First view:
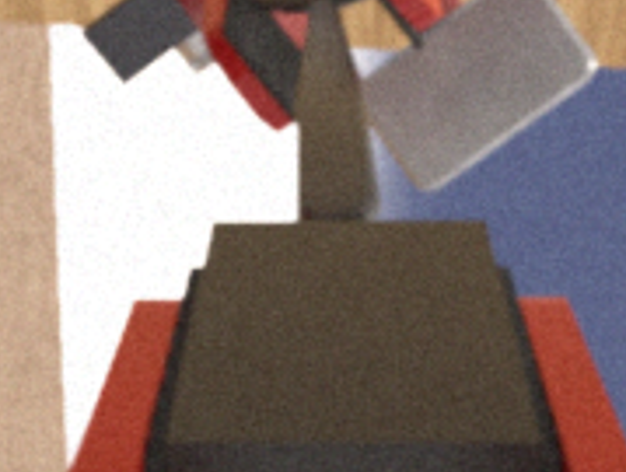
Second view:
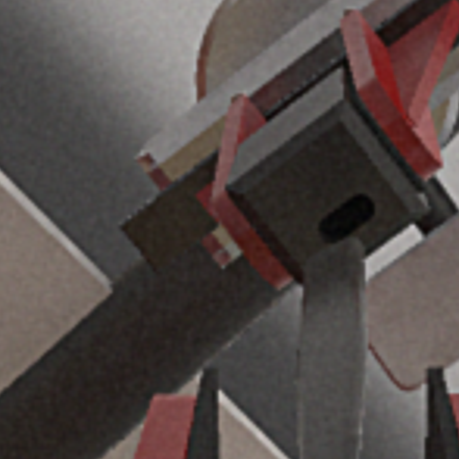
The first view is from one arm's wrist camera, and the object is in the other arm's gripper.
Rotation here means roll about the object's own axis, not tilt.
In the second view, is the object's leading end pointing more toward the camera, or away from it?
away

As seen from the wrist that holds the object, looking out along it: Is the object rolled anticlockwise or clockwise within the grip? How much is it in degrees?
28° anticlockwise
